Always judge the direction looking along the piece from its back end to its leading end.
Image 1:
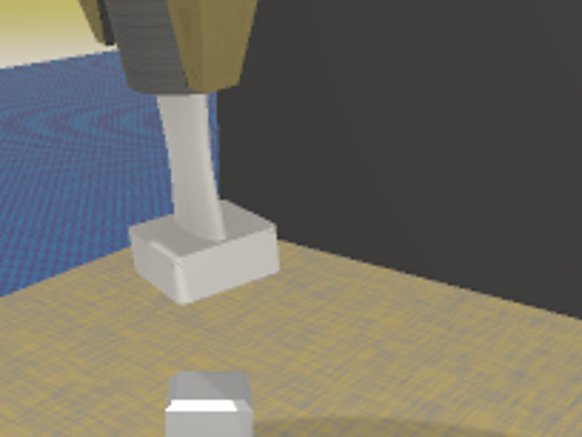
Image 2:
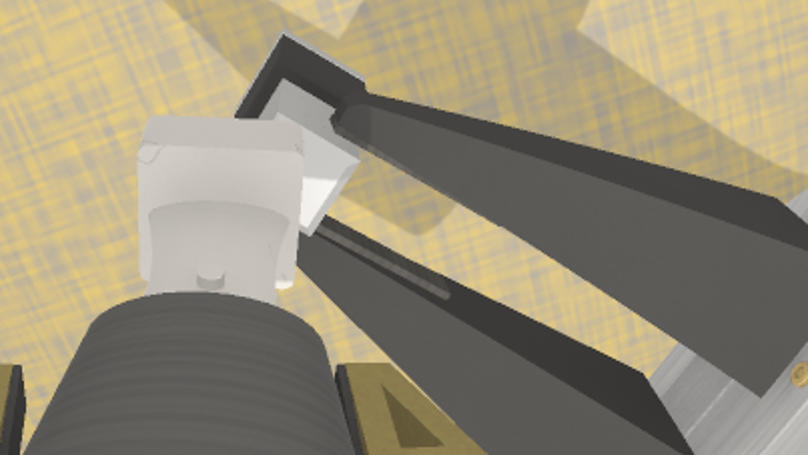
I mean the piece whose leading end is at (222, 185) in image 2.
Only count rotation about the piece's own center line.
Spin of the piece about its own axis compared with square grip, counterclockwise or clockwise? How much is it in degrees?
0 degrees

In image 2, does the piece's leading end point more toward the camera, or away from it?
Away
